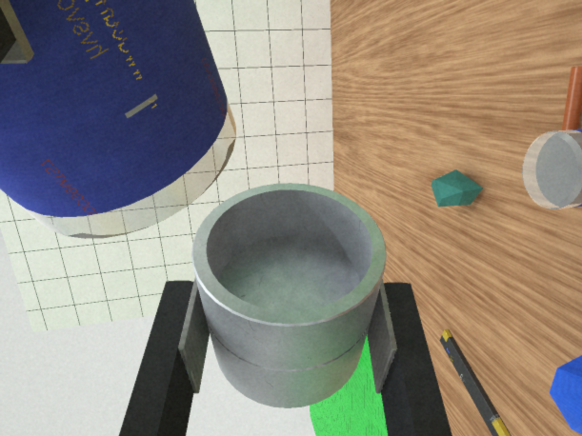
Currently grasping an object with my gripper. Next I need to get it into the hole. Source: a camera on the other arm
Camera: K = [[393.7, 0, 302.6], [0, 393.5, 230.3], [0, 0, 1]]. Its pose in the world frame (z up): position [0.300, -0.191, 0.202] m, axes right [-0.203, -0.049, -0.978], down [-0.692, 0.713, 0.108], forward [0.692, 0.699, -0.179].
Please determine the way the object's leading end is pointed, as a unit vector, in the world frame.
[0.14, 0.97, -0.21]

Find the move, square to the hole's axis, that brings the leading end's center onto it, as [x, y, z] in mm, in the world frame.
[4.3, -0.5, -28.9]

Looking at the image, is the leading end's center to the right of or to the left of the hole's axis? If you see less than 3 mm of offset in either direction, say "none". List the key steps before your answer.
Leading end at (137, 158), hole at (290, 241)
Gap along the axis ≈ 31.2 mm
Pushed straight in, it lands at (172, 269)
Its miss has a component of 120.0 px left
Scale that way ≈ 4.14 px/mm
Offset = 120.0 / 4.14 = 29.0 mm
Answer: Left

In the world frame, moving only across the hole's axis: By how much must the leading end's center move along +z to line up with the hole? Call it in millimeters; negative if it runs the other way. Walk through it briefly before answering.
Move right ≈ 29.0 mm, along [0.02, -0.02, -1.00]
Move to the far side ≈ 3.7 mm, along [1.00, 0.00, 0.02]
z: 29.0 × -1.0 + 3.7 × 0.02 = -28.9 mm
Answer: -28.9

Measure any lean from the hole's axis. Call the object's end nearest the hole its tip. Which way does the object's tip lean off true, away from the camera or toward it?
Away

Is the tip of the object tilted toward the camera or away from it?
away

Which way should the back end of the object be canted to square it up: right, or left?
It should be canted right.

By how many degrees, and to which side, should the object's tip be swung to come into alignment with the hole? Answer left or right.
11 degrees, left

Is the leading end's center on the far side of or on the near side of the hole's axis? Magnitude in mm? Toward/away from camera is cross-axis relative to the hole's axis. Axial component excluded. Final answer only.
3.7 mm to the near side

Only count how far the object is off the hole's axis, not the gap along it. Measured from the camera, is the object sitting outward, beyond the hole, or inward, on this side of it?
Inward

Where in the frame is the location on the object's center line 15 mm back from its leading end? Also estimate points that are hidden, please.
(90, 85)

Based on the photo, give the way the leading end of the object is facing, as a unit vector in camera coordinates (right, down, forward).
[0.13, 0.57, 0.81]

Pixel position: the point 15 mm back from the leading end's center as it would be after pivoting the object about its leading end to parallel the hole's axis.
(111, 75)

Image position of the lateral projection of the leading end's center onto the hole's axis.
(291, 133)
